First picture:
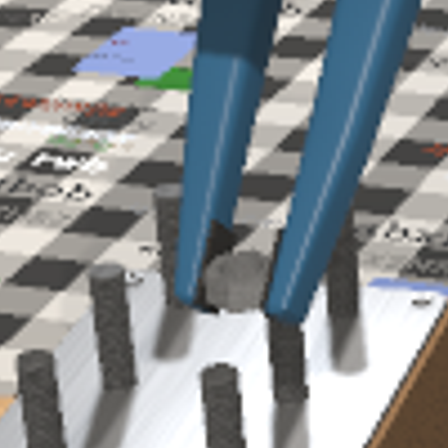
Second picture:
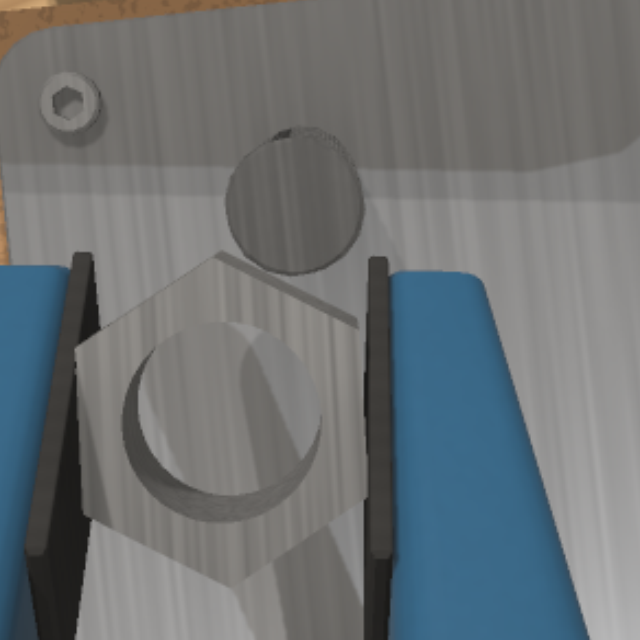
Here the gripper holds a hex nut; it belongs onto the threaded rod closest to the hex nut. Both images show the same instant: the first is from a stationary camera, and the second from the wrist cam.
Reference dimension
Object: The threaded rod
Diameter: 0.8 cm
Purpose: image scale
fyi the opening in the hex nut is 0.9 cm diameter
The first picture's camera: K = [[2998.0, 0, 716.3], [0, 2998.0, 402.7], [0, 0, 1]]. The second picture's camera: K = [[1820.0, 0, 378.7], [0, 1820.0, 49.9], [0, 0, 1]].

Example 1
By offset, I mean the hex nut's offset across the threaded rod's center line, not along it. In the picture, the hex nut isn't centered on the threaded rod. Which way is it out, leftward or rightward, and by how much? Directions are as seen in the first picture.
Rightward, 6 mm
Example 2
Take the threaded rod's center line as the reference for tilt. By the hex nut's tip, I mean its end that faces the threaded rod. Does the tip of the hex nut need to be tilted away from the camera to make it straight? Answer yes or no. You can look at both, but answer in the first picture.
no
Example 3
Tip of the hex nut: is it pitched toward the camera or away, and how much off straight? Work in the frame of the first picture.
Away, 2°
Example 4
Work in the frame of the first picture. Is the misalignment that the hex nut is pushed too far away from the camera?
Yes
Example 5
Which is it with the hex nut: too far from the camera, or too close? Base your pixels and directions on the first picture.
Too far from the camera, 6 mm.
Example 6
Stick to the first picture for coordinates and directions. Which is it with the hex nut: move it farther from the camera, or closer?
Move it closer to the camera, 6 mm.
